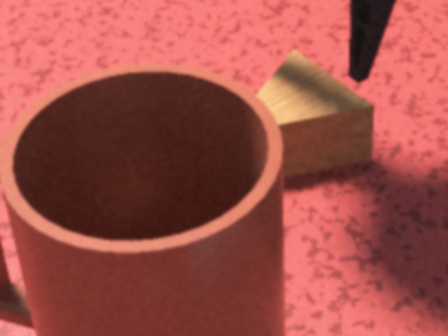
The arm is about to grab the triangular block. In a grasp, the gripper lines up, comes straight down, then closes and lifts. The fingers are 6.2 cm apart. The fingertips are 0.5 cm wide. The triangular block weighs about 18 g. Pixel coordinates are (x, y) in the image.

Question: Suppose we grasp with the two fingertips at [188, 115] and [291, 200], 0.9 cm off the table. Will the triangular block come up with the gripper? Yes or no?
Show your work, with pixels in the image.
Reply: Way in: clear.
The fingers overlap it by 1.8 cm from their tips.
Width at the pads: 0.8 cm
Once gripped, the pads press on it about 25° from head-on.
Weight: about 18 g
Center of mass: [298, 122], 2.6 cm horizontally from the middle of where it's gripped
The pads can hold that.
Answer: Yes
